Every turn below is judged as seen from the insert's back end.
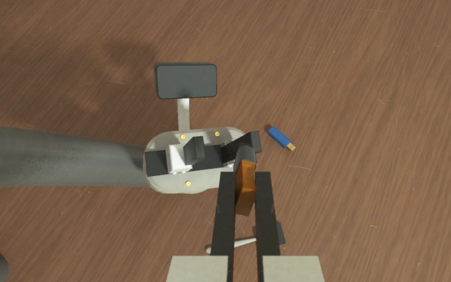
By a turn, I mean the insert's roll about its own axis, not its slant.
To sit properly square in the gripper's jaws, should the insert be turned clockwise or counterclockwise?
Counterclockwise
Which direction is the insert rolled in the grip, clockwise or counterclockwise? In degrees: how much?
Clockwise, 17°
